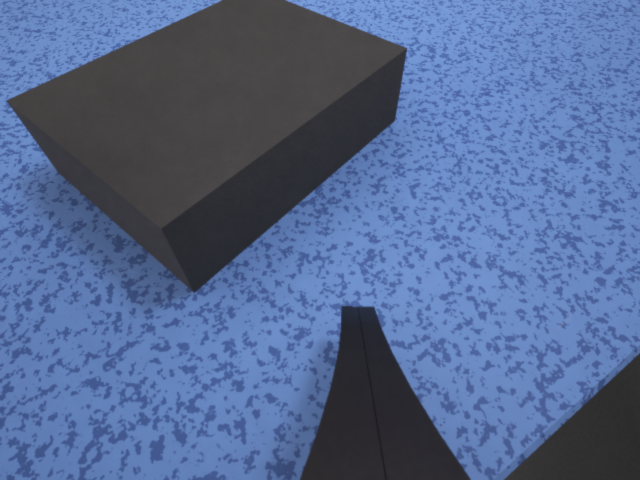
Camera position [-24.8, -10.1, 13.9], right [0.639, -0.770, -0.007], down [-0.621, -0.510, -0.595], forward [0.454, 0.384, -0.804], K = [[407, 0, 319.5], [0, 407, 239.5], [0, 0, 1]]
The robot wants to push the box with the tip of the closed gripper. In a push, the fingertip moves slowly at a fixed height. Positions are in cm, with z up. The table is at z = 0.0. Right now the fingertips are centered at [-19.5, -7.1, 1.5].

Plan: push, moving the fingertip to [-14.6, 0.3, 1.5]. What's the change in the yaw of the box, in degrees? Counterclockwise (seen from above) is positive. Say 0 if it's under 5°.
9

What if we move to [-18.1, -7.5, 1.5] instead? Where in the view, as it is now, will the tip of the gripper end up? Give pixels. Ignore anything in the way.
[391, 295]

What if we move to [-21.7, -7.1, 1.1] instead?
[314, 372]

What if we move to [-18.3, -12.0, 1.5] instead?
[513, 383]

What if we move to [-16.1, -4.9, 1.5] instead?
[364, 222]

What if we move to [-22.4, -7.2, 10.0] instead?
[272, 187]

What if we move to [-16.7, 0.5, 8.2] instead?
[224, 6]
